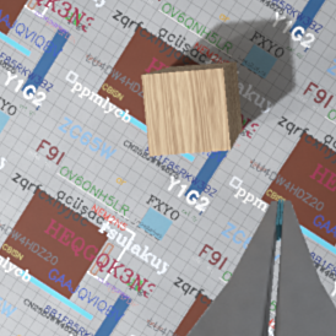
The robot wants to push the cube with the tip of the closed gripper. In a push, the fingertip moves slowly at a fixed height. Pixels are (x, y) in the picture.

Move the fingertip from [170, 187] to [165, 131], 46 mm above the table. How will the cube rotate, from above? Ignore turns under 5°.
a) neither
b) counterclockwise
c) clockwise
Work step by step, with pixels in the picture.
In the picture, it goes mostly up.
The center of mass is at [196, 104]. Projected to the push's height, it's at [190, 109].
The push's line passes left of the center of mass.
Pushing up, left of the center of mass, turns it clockwise.
Answer: c
